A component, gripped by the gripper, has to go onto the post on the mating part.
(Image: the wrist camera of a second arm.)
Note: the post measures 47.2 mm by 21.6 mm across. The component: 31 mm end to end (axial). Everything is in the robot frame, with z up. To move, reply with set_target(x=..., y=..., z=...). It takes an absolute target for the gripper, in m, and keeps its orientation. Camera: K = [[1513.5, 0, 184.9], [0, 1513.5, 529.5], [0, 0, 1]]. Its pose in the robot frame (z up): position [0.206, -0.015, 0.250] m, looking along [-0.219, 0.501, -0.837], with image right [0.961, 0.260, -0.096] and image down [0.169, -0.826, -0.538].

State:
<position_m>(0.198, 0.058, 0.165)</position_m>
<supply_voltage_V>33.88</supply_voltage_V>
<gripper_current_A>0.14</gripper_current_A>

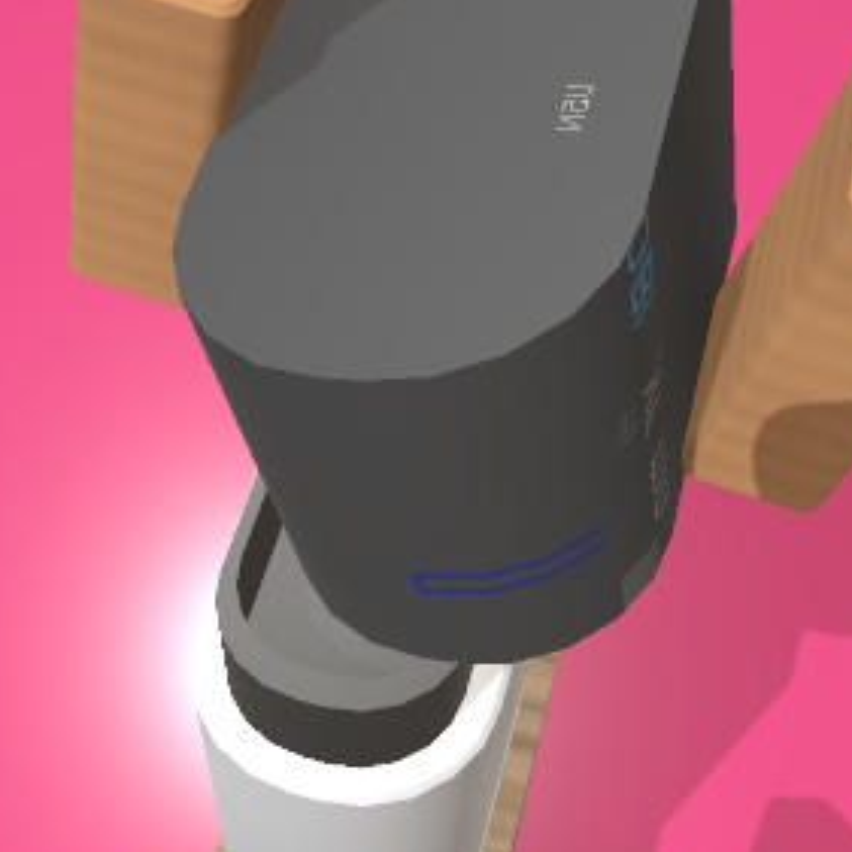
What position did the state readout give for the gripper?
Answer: (0.198, 0.058, 0.165)
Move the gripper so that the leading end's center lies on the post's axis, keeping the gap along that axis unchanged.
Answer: set_target(x=0.188, y=0.058, z=0.165)
